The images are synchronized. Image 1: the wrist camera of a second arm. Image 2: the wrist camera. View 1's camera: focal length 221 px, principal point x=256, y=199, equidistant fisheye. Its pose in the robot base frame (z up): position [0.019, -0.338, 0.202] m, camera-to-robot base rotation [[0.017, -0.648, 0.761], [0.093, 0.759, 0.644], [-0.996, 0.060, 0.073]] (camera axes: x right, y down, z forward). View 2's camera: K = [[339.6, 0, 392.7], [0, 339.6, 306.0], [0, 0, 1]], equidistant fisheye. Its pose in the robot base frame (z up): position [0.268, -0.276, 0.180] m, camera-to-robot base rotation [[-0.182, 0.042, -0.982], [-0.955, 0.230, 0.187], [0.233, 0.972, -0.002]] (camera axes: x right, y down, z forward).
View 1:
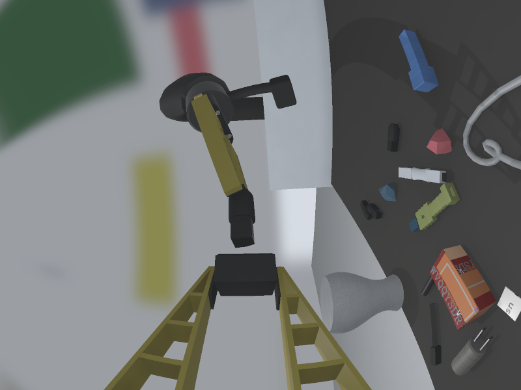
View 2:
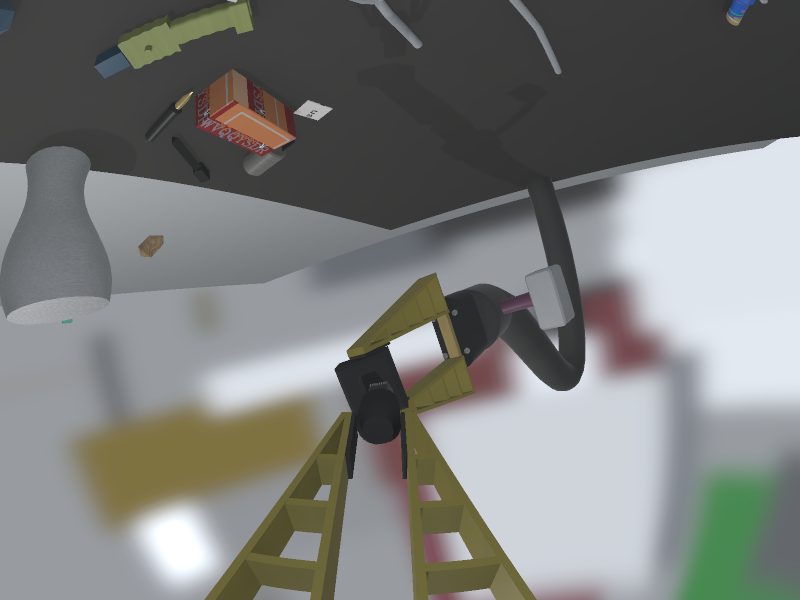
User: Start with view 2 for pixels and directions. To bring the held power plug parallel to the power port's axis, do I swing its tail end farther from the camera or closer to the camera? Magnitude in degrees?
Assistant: Closer, 1.8 degrees
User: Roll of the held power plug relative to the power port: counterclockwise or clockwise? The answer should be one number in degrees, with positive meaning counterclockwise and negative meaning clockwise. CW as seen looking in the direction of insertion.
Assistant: -9.5
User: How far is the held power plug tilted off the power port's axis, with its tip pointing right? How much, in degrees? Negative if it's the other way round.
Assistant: -1.2
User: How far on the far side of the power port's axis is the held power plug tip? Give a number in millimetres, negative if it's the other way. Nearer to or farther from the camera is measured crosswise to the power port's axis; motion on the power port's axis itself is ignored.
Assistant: 0.3
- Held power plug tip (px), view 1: x=243, y=242
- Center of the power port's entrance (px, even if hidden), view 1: x=249, y=262
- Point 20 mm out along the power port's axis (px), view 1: x=248, y=235
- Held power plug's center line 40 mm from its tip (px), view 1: x=241, y=195
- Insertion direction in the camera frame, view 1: [0.04, 0.76, -0.64]
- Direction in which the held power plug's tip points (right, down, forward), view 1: [0.08, 0.76, -0.64]
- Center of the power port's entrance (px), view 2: x=371, y=385
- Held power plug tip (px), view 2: x=381, y=395
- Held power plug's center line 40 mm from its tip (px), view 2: x=378, y=428
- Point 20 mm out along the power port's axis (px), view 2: x=368, y=396
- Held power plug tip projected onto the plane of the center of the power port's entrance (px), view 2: x=382, y=388
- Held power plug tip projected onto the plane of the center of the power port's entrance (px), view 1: x=243, y=259
